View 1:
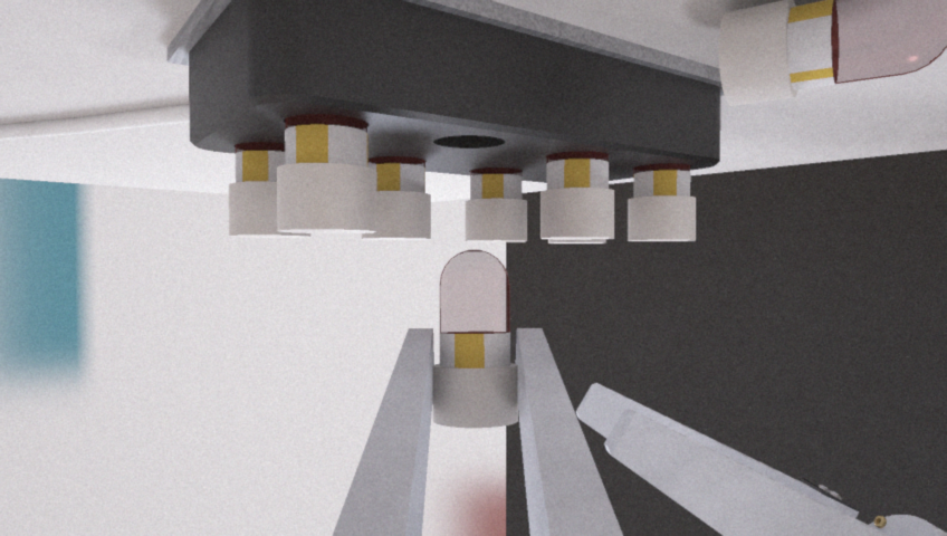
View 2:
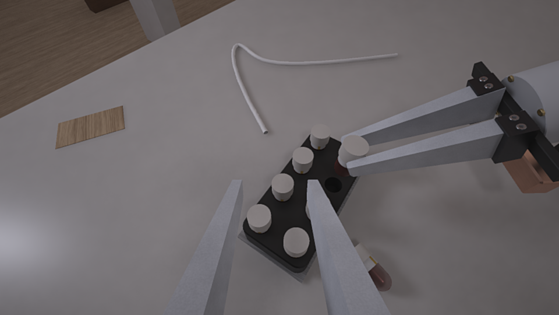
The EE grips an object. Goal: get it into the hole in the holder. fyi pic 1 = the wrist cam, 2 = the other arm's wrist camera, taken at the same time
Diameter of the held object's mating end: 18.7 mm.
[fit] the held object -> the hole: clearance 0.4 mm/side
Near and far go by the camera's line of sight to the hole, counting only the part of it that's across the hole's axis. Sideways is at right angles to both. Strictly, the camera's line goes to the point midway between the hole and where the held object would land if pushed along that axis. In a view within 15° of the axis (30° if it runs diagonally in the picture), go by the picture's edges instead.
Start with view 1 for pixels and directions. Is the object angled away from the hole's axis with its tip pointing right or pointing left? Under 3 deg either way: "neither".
neither

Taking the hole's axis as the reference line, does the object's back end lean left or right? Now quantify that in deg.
0 deg

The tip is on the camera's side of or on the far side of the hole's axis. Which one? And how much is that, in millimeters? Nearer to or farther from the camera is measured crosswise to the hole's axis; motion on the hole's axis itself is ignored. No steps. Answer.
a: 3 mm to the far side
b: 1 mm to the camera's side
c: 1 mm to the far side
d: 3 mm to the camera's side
d

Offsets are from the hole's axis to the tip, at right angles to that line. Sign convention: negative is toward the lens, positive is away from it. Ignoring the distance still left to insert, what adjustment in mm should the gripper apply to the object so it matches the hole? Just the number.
3

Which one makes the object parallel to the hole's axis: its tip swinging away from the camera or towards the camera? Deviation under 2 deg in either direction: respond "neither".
Towards

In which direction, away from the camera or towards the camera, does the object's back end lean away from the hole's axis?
Towards
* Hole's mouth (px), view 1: (469, 142)
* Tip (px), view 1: (474, 250)
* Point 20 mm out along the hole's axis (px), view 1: (469, 216)
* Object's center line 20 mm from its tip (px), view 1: (474, 325)
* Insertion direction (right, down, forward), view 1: [0.00, -1.00, -0.02]
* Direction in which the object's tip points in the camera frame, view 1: [-0.01, -1.00, 0.06]
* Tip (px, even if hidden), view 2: (341, 171)
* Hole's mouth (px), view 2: (333, 184)
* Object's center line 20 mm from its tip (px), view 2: (347, 160)
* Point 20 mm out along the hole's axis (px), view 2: (336, 175)
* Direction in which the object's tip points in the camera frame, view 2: [-0.05, 0.56, 0.83]
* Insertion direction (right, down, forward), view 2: [0.03, 0.57, 0.82]
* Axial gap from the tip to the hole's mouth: 29 mm
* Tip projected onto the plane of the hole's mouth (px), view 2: (336, 185)
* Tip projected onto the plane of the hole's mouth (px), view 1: (474, 140)
